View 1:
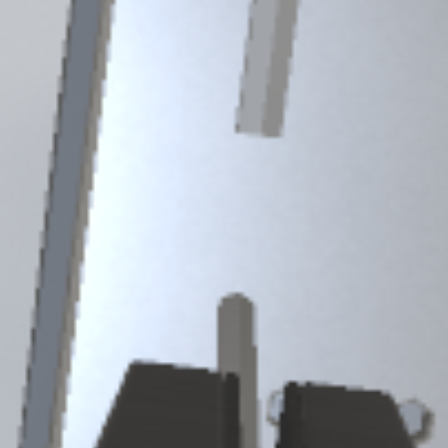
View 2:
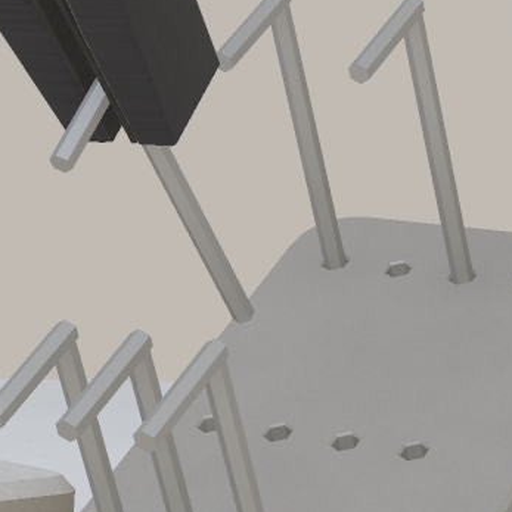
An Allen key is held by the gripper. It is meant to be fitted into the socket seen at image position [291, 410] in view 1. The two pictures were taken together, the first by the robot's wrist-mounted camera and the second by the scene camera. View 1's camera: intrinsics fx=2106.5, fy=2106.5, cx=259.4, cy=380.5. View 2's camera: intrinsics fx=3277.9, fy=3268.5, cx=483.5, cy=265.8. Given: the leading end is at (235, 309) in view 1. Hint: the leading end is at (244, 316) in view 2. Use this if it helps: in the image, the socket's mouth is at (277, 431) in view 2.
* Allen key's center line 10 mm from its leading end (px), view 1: (236, 355)
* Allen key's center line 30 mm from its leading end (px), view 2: (164, 162)
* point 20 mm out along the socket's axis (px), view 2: (248, 310)
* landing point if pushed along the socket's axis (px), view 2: (261, 387)
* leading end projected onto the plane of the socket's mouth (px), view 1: (222, 294)
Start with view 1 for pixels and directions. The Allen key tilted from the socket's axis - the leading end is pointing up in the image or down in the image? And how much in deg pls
up, 13.4°
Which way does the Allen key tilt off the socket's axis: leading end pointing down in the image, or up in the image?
up
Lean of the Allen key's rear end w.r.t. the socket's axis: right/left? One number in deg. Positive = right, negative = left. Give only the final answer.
-4.6
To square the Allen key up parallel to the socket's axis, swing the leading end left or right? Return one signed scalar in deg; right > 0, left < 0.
-4.6
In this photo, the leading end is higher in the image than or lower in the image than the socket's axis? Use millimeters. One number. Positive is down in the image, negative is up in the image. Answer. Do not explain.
-9.7
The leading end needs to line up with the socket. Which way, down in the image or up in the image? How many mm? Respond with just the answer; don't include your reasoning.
down, 9.7 mm
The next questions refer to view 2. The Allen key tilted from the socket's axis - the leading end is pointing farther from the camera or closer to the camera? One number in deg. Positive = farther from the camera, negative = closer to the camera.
10.0
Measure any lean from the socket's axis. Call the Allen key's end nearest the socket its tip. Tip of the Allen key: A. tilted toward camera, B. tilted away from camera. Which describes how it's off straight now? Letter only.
B
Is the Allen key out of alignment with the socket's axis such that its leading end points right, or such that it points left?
right
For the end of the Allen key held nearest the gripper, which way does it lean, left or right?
left
